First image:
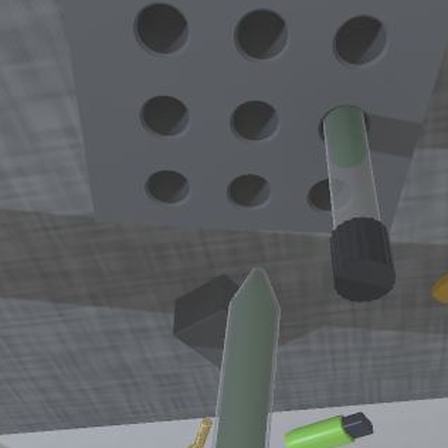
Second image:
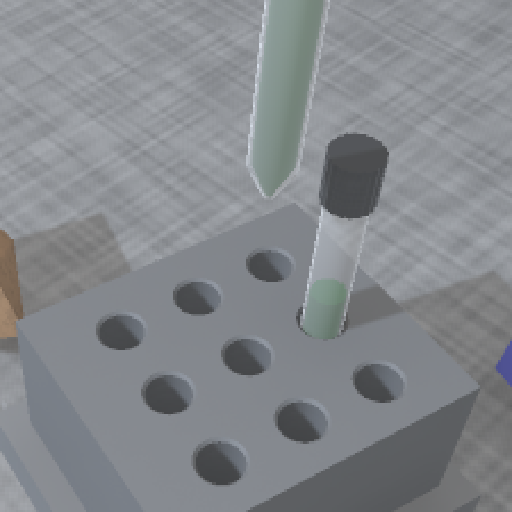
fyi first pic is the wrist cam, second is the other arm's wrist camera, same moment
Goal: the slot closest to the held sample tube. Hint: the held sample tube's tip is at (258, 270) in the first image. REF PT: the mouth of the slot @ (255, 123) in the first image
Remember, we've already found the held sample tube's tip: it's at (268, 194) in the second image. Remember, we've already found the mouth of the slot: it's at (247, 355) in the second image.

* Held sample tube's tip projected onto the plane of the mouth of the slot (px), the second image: (248, 353)
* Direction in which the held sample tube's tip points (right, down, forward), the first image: [0.09, -0.87, 0.49]
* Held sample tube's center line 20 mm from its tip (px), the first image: (250, 354)
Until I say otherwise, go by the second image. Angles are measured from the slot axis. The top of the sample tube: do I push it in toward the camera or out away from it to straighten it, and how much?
Out away from the camera, 8 degrees
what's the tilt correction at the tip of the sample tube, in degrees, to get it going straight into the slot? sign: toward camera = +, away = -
+8°
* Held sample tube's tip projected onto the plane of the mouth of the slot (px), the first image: (256, 122)
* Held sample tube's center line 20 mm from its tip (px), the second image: (278, 124)
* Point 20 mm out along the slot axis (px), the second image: (255, 298)
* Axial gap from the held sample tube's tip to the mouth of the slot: 50.6 mm
